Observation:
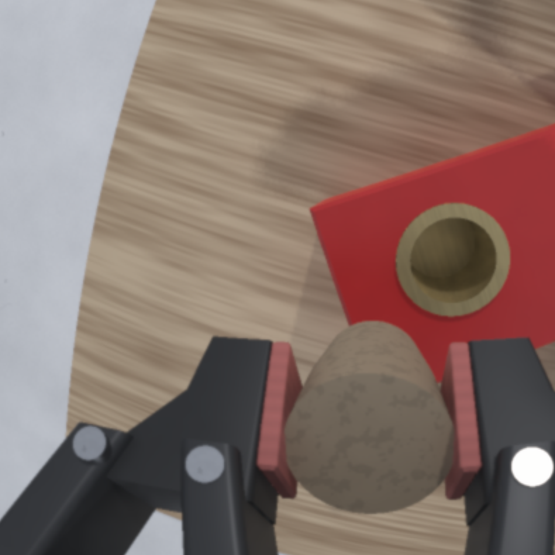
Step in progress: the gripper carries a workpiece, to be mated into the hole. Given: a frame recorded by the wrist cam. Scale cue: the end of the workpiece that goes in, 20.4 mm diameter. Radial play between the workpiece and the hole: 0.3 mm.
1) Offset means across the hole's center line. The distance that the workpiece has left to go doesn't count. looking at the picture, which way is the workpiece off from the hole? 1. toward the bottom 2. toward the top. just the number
1

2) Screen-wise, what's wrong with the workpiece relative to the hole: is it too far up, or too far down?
It's too far down on the screen.

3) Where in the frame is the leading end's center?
(372, 365)

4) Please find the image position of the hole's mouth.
(453, 260)

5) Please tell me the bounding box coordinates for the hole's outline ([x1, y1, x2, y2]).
[410, 217, 496, 302]

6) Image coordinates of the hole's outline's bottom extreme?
(453, 302)

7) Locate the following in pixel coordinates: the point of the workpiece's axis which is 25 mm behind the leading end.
(370, 431)

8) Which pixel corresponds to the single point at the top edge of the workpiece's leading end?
(372, 321)

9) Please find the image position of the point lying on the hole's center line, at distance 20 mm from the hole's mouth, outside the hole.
(467, 278)

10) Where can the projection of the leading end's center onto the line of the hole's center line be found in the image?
(480, 294)

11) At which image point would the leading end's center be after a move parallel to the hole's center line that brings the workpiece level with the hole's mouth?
(375, 314)
